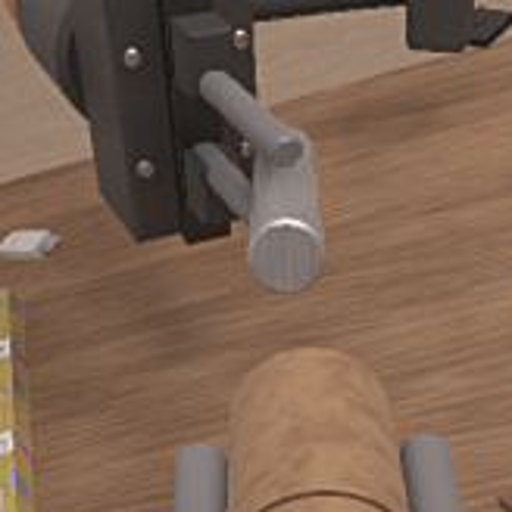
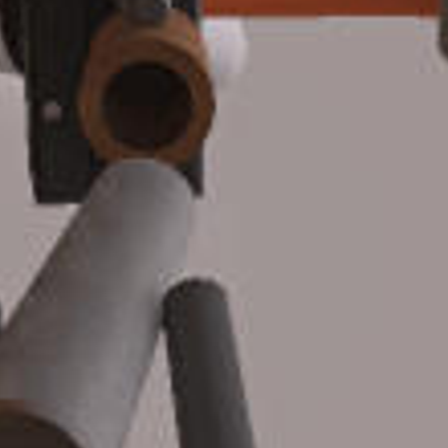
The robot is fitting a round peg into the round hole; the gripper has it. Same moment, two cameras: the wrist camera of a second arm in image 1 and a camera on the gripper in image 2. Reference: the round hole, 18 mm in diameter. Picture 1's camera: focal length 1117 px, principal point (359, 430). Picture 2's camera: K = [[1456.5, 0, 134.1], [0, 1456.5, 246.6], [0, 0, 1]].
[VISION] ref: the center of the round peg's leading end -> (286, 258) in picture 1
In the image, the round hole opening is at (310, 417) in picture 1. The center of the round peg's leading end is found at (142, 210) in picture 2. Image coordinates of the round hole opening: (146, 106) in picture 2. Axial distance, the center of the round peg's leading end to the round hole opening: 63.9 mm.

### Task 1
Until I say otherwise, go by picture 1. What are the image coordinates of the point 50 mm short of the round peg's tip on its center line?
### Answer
(285, 195)
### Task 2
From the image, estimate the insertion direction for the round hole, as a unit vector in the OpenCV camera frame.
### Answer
[0.08, 0.55, -0.83]
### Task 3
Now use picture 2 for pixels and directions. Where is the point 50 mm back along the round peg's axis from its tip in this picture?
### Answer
(91, 320)
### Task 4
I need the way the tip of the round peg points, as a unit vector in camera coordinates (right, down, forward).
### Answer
[0.13, -0.29, 0.95]
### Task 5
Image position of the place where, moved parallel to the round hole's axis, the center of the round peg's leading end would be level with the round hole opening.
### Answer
(146, 120)
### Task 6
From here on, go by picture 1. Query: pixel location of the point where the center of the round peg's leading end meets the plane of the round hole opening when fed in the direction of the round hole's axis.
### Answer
(294, 419)
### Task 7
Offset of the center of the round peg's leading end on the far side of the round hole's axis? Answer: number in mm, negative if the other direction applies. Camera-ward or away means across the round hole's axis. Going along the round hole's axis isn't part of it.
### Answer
0.1
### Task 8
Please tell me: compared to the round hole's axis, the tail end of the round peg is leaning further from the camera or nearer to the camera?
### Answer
Further
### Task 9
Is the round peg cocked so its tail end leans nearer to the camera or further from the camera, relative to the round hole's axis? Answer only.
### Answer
Further
